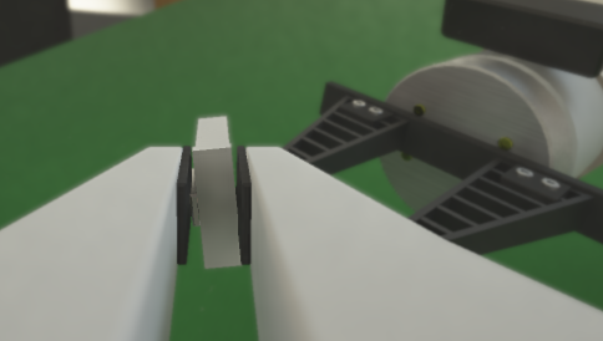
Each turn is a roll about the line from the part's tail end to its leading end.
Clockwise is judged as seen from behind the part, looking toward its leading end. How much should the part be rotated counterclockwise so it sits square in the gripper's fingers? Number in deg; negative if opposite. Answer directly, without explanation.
-6
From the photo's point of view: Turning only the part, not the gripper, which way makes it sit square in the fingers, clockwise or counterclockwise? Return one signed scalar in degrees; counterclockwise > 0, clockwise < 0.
-6
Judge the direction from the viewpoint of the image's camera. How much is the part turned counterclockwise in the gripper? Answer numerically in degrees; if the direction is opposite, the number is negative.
6
